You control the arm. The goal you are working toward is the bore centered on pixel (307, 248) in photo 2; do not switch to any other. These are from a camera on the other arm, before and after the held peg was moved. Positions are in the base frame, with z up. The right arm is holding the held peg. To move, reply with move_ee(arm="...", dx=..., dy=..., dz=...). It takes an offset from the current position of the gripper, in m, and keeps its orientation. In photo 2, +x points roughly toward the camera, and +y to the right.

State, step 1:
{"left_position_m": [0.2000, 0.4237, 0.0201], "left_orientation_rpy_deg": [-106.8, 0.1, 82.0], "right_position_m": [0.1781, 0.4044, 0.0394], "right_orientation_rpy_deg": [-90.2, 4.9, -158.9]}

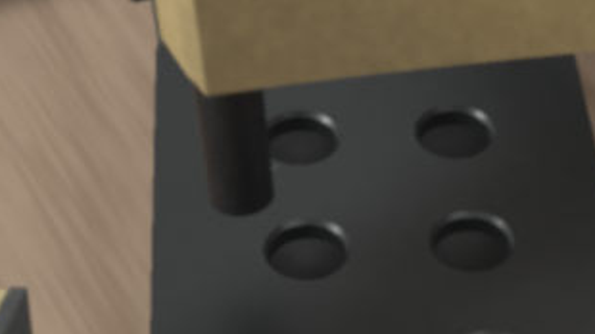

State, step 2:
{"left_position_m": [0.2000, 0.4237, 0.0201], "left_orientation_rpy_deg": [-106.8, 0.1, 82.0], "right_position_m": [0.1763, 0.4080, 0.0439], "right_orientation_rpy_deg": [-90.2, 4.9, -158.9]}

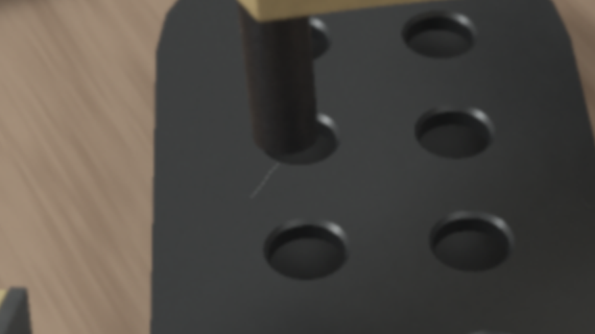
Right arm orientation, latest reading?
[-90.2, 4.9, -158.9]

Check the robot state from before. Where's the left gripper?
[0.2000, 0.4237, 0.0201]
